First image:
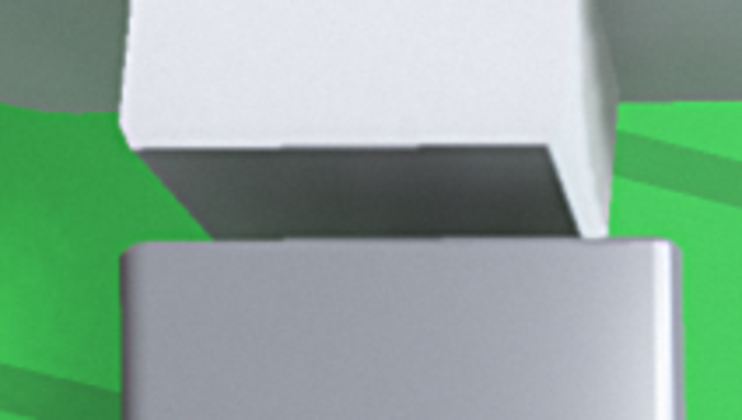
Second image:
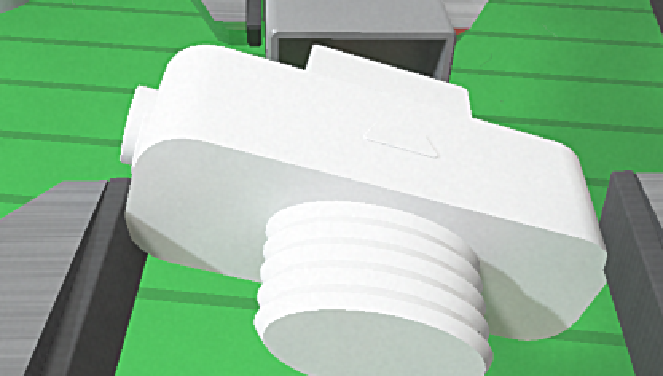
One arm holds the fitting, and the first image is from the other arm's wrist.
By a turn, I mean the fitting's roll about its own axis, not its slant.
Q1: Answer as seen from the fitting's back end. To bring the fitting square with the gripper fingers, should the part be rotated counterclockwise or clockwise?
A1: Counterclockwise
